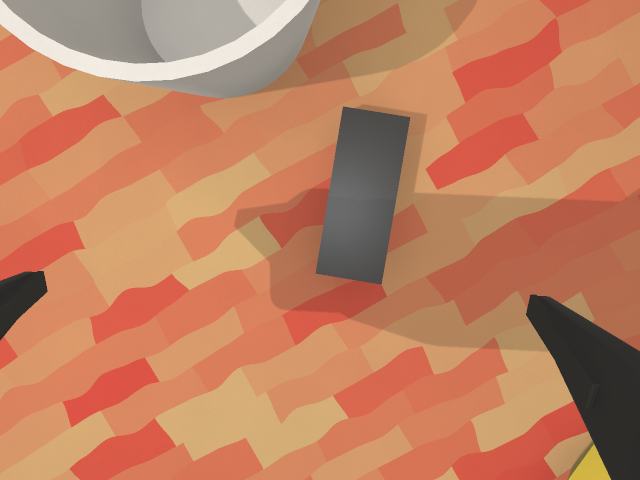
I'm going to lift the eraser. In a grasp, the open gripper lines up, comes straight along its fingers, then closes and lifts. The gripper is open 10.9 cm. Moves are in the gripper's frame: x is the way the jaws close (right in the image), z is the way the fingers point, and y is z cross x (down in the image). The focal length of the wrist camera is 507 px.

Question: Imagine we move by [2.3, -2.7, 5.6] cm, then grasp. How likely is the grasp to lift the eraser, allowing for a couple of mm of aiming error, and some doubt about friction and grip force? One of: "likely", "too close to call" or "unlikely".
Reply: unlikely

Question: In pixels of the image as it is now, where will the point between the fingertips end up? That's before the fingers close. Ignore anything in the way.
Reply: [379, 128]

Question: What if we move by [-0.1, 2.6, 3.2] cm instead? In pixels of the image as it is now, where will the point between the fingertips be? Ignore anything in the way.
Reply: [290, 315]

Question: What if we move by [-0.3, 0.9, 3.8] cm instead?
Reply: [286, 256]

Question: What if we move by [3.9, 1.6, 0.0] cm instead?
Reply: [447, 360]

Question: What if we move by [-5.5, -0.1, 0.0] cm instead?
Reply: [45, 278]

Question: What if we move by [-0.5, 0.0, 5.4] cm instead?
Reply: [285, 210]

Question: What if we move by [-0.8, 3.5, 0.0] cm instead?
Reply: [253, 410]

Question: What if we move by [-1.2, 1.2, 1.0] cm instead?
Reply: [240, 312]
